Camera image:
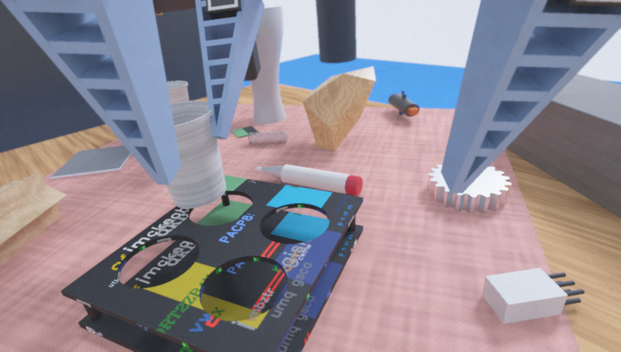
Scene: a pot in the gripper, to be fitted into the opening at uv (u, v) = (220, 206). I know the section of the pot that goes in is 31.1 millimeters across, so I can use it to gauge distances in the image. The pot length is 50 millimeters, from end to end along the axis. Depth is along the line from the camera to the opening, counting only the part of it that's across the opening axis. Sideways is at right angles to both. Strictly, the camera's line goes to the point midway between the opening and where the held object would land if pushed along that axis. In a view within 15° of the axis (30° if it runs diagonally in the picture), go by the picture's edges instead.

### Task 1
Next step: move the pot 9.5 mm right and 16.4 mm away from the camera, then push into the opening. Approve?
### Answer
Not yet. That move goes the wrong way. Tilt the pot's tail end 3 degrees right, pivoting on its tip. Shift the pot 9.5 mm right and 16.4 mm toward the camera. Then push it straight in.
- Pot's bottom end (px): (200,193)
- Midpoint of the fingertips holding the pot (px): (182,141)
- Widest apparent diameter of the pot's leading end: 55 px
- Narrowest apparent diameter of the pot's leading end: 25 px
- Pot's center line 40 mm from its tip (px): (179,130)
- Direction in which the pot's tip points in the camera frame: [0.12, 0.86, 0.50]
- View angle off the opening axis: 60 degrees
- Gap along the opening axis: 2.8 mm
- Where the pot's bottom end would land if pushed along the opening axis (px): (201,197)
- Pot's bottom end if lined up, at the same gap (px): (219,202)
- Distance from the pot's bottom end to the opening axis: 19.0 mm
